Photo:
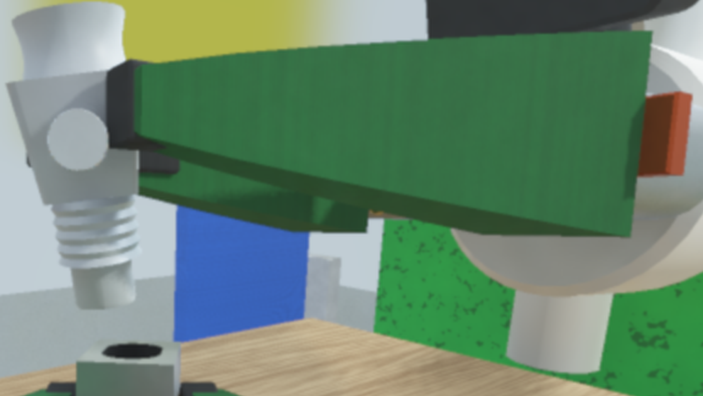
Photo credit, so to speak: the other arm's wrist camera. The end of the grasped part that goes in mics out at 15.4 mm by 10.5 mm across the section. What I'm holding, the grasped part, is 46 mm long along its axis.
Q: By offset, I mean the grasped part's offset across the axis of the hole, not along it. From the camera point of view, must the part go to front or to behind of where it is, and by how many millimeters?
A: To behind, 5.4 mm

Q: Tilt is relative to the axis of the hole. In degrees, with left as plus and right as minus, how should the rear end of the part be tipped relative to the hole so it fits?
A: -8°

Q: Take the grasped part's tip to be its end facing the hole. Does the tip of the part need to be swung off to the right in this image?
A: No.

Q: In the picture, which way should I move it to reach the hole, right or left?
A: right

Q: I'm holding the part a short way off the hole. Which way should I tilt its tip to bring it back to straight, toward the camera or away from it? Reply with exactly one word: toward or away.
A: toward

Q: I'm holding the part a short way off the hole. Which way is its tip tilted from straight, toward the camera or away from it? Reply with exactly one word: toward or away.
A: away
